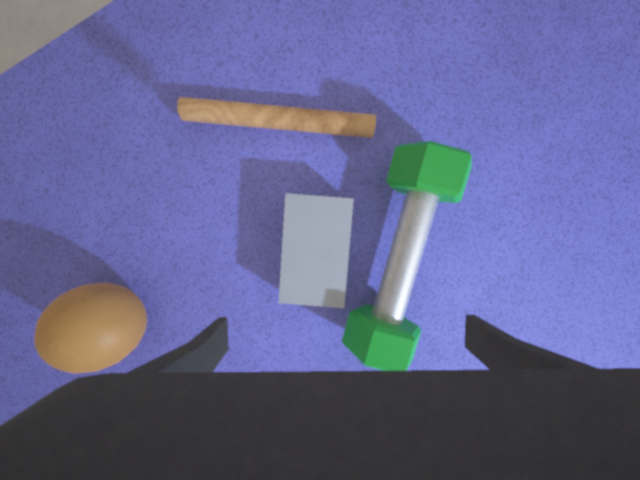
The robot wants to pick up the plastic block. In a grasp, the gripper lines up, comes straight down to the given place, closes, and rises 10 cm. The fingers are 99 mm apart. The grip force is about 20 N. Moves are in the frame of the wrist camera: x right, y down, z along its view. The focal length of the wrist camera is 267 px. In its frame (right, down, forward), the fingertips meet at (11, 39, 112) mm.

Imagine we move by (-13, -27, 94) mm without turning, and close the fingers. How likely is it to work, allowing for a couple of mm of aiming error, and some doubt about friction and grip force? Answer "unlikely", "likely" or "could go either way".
could go either way

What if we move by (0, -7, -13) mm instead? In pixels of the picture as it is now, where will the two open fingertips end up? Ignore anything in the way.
(215, 327) and (484, 324)

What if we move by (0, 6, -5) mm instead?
(223, 353) and (472, 350)
